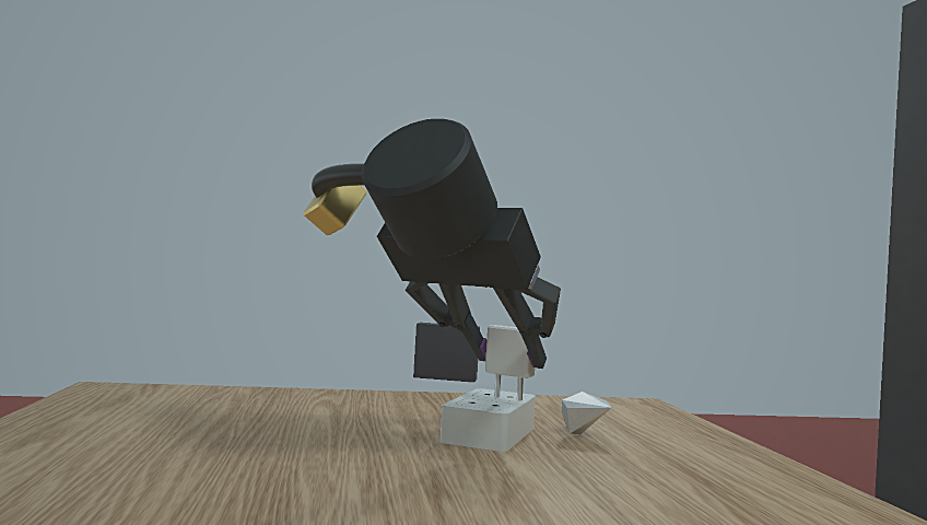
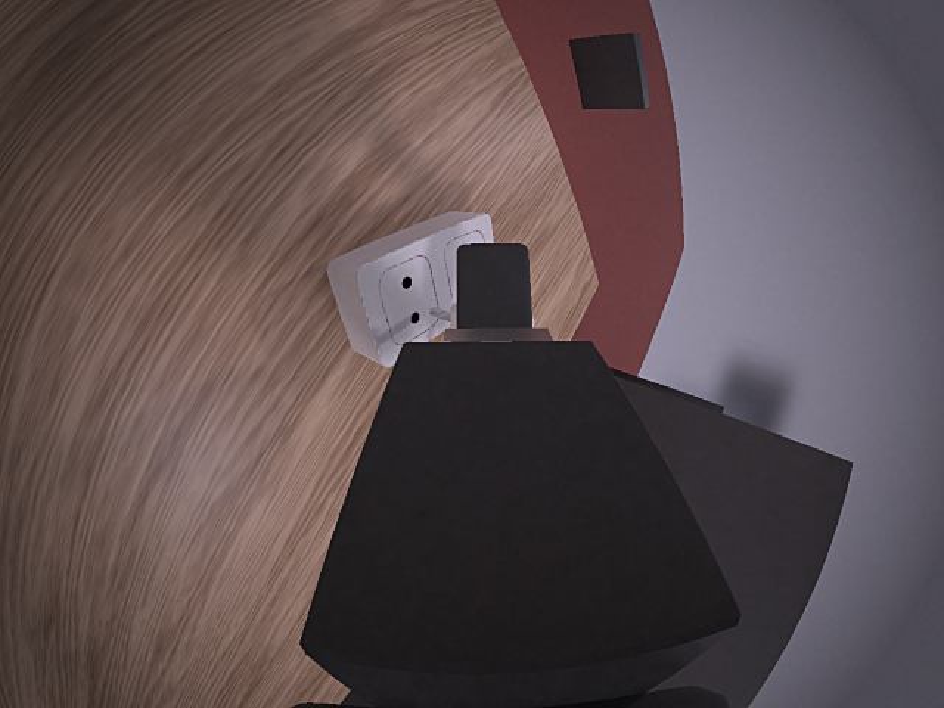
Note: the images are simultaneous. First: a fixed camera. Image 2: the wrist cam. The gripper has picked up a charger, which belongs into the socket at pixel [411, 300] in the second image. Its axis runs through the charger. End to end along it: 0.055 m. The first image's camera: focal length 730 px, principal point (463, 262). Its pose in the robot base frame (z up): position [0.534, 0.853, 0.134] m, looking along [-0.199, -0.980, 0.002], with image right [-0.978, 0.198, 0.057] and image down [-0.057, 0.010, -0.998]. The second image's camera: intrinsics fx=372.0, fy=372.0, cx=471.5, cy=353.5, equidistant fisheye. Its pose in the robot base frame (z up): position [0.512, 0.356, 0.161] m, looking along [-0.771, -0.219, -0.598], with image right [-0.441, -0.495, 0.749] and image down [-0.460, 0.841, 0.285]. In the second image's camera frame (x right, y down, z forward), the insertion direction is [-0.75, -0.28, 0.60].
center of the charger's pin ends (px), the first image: (508, 398)
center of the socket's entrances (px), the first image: (483, 404)
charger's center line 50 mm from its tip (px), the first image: (511, 333)
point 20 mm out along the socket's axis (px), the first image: (485, 377)
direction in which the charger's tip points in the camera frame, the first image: [-0.06, 1.00, 0.00]
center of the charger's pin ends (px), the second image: (433, 329)
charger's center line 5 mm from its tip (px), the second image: (440, 331)
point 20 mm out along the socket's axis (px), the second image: (440, 309)
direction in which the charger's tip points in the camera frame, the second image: [-0.75, -0.28, 0.60]
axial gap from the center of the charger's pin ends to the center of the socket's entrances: 5 mm
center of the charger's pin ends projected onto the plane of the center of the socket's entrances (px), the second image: (426, 326)
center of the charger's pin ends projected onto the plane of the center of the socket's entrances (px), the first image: (507, 405)
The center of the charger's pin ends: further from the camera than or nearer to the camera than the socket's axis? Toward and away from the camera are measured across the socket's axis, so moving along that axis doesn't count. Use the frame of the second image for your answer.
further
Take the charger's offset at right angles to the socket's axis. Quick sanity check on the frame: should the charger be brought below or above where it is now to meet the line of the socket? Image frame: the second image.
Above
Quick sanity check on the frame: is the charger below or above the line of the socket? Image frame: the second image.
Below
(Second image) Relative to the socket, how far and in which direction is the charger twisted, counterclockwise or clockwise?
It's twisted 10° clockwise.
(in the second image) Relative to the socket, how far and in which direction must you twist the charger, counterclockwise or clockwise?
Twist it 10° counterclockwise.
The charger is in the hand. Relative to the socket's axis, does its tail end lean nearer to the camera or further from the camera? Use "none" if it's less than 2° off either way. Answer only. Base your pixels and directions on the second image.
none
